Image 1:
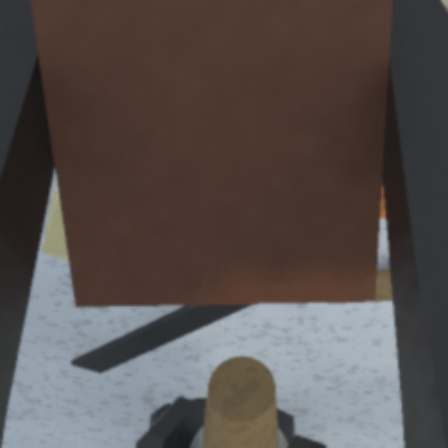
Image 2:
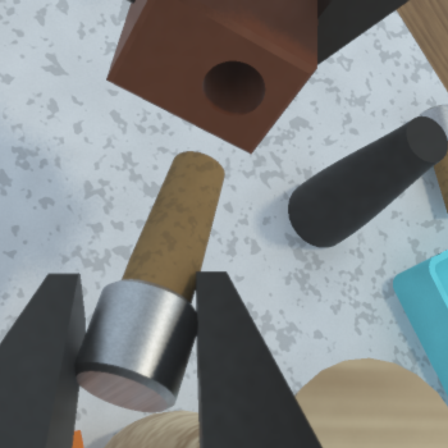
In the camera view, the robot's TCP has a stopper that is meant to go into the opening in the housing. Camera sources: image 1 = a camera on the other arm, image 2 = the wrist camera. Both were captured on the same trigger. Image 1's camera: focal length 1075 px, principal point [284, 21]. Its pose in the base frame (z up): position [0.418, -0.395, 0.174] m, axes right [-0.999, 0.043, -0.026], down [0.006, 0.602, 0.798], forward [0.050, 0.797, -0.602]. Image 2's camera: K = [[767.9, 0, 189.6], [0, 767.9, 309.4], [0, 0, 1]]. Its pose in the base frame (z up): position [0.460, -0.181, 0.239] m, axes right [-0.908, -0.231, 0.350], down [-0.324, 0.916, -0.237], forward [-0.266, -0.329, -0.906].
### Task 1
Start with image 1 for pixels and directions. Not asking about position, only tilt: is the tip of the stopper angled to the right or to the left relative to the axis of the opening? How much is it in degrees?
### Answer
right, 1.9°
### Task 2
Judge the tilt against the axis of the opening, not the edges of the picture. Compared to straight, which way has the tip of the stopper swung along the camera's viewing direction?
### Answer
Toward the camera
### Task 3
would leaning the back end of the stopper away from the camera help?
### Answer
no
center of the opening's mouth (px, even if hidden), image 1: [272, 239]
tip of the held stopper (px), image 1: [241, 388]
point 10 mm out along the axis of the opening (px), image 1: [273, 298]
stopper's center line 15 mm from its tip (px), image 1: [240, 430]
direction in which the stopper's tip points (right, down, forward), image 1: [0.04, -0.66, -0.75]
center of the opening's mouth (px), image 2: [233, 89]
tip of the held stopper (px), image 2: [198, 169]
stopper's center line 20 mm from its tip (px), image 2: [165, 266]
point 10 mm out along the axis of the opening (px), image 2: [229, 119]
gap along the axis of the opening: 27.4 mm
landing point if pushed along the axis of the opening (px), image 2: [213, 79]
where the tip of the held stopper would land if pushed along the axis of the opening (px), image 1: [236, 238]
